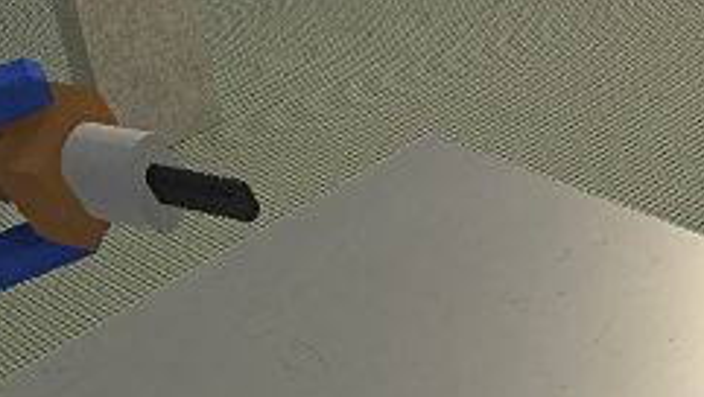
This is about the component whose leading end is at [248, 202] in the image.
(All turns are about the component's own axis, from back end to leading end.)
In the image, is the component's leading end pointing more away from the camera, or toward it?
Toward
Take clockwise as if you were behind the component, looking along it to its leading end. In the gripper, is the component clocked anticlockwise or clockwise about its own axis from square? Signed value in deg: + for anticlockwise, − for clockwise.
-15
